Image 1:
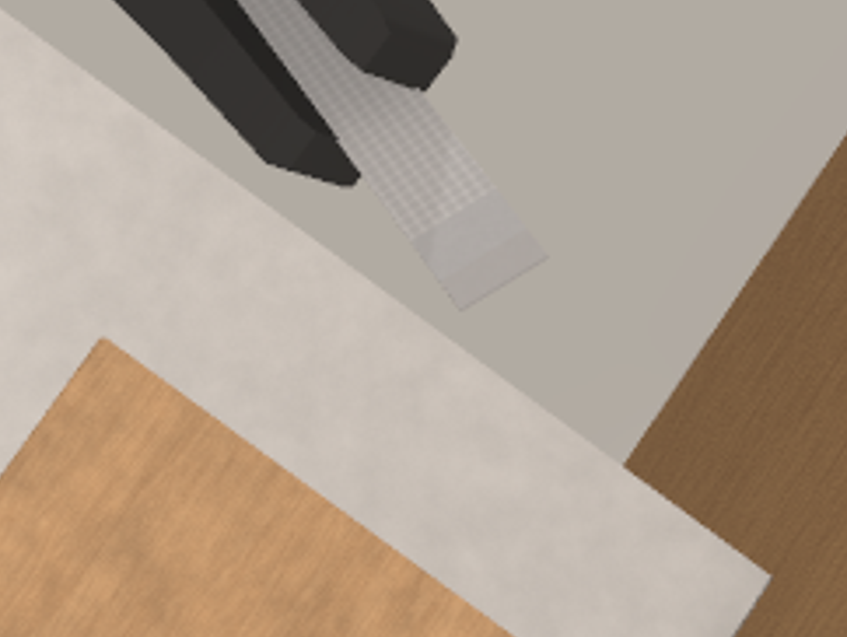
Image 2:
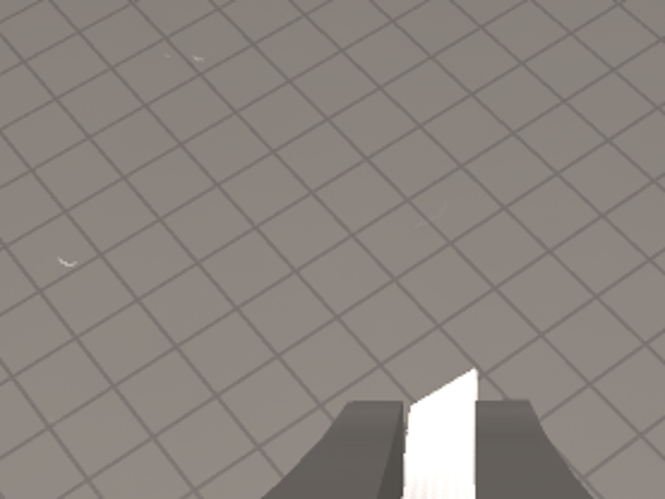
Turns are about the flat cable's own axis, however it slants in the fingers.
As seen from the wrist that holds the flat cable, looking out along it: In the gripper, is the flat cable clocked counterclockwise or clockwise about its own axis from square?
counterclockwise

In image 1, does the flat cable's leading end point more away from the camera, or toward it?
toward
